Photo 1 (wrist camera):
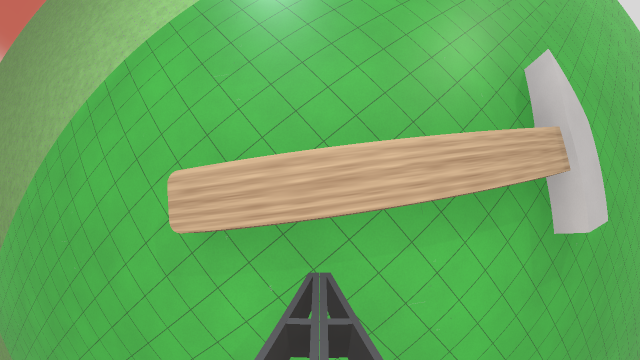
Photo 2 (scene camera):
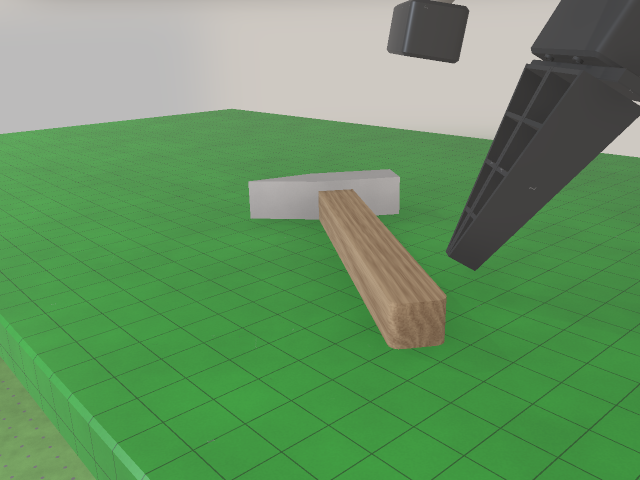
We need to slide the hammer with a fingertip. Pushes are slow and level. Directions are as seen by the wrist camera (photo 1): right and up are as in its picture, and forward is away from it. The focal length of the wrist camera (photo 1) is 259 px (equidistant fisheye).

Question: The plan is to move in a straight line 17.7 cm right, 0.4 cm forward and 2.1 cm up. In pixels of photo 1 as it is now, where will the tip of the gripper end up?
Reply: (595, 212)

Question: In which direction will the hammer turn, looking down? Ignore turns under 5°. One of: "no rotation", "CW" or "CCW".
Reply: CCW
